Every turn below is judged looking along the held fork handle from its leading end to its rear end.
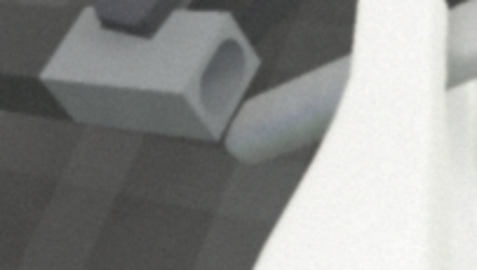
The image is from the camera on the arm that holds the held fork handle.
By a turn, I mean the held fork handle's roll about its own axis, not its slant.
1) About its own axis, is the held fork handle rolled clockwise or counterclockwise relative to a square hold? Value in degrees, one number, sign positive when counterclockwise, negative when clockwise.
2
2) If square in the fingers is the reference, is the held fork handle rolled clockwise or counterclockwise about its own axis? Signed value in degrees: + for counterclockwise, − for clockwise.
2
